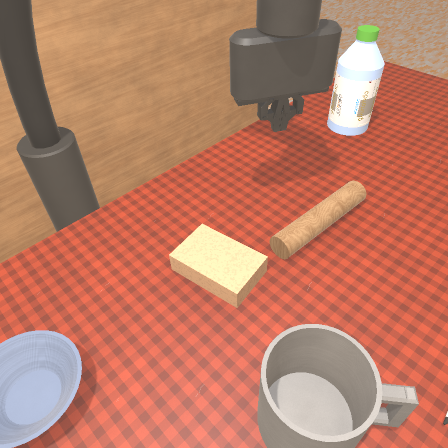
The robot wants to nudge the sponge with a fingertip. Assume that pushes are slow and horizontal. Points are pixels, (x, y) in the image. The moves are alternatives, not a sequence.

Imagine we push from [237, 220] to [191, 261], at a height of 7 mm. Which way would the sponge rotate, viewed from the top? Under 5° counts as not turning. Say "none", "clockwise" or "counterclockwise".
counterclockwise

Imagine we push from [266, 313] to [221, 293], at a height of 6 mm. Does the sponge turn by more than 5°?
Yes

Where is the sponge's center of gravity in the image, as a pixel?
[218, 263]
